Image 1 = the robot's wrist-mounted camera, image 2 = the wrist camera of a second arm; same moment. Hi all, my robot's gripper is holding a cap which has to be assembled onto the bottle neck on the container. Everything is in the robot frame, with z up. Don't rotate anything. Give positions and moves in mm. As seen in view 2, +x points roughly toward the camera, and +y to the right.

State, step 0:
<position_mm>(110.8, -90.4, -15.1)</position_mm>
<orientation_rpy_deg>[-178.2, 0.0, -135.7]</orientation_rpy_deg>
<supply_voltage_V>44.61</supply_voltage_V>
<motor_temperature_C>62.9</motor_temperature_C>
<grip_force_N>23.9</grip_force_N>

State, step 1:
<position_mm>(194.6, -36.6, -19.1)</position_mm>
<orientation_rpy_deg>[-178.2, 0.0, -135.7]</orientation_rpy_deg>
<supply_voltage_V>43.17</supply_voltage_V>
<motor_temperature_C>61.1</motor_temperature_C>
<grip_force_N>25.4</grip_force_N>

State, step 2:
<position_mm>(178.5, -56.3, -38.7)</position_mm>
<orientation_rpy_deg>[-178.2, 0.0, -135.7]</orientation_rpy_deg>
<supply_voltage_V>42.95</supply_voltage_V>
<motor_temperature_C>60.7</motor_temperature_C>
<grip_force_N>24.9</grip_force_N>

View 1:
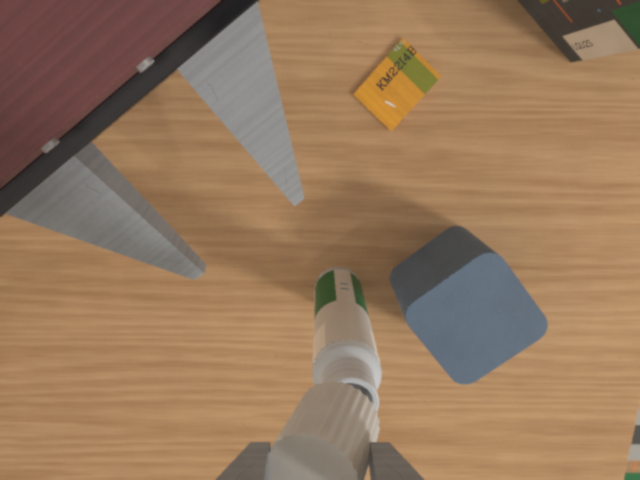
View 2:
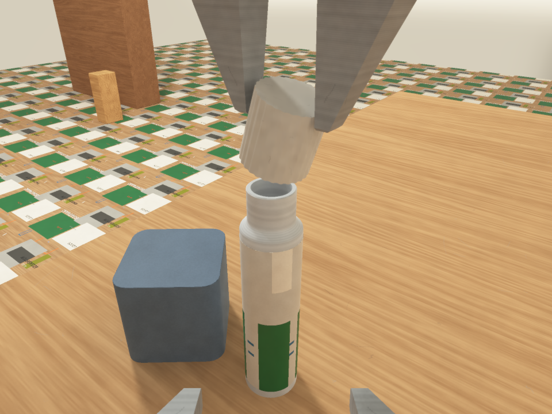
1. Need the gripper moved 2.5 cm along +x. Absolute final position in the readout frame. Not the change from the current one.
(203.5, -56.3, -38.7)
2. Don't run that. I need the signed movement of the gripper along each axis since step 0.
(67.7, 34.1, -23.6)
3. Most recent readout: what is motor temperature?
60.7 C
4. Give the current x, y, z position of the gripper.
(178.5, -56.3, -38.7)
